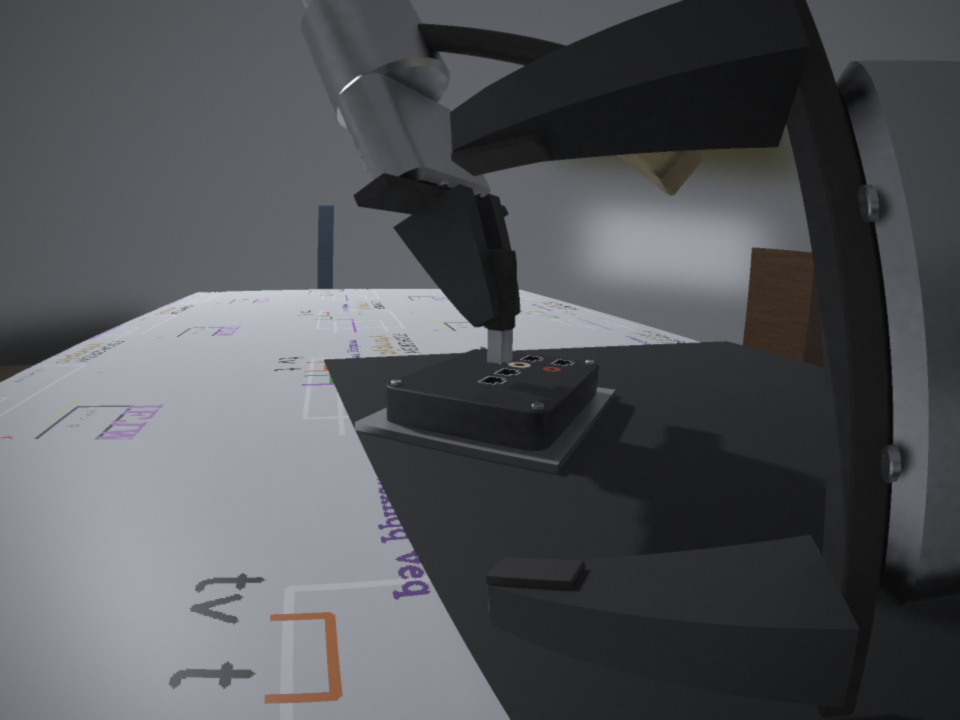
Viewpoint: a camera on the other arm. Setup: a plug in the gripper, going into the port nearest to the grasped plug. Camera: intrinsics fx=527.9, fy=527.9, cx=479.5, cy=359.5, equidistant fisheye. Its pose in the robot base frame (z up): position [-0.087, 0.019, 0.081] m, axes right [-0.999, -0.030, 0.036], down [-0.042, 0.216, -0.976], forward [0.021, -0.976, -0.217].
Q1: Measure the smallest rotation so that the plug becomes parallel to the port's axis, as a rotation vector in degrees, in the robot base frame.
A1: [2, -1, 0]
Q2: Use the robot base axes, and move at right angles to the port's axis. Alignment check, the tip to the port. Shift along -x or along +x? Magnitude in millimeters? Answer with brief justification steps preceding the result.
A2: Move right ≈ -2.9 mm, along [-1.00, 0.01, 0.00]
Move to the far side ≈ 1.2 mm, along [-0.01, -1.00, 0.00]
x: -2.9 × -1.0 + 1.2 × -0.01 = 2.9 mm
So: +x, 2.9 mm
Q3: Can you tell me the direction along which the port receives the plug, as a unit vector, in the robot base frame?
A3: [0.00, 0.00, -1.00]
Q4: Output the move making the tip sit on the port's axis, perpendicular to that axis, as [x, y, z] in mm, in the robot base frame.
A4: [2.9, -1.2, 0.0]
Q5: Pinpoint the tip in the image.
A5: (498,360)
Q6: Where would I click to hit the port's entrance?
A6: (491,380)
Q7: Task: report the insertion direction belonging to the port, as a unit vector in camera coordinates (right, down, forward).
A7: [-0.04, 0.98, 0.22]
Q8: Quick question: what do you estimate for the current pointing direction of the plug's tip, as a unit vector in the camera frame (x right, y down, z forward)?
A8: [-0.02, 0.97, 0.26]
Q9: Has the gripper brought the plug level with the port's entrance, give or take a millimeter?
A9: no
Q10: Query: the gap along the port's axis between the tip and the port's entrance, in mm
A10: 9.8 mm
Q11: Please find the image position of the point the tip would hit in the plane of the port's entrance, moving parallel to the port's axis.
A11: (497,381)
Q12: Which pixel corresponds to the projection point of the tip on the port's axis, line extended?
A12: (492,359)
